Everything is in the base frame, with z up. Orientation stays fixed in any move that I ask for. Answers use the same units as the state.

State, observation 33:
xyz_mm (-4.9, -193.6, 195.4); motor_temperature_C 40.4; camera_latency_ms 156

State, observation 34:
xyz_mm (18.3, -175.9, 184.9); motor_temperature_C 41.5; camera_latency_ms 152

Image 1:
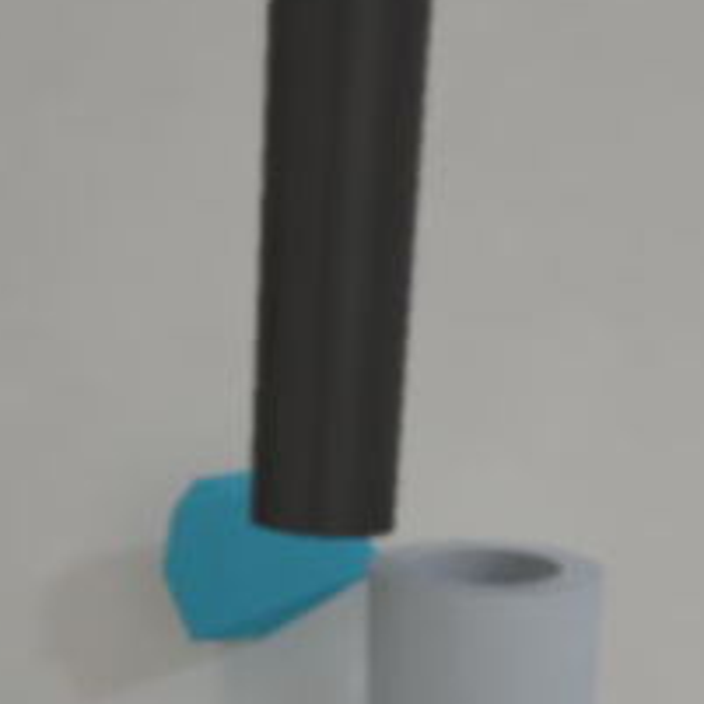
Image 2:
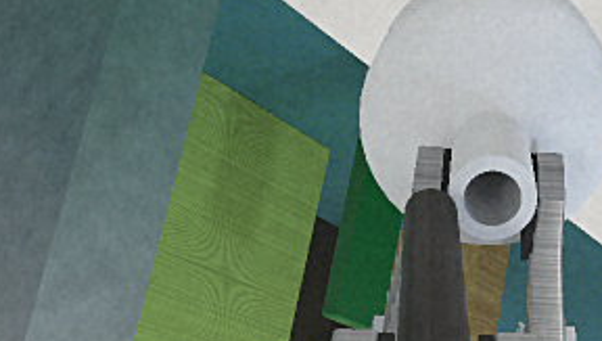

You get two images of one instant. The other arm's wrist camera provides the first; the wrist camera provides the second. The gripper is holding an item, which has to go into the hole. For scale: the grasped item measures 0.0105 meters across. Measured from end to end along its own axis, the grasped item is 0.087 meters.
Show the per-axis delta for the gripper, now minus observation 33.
(23.2, 17.7, -10.5)
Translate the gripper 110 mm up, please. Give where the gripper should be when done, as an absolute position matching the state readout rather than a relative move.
(18.3, -175.9, 294.9)
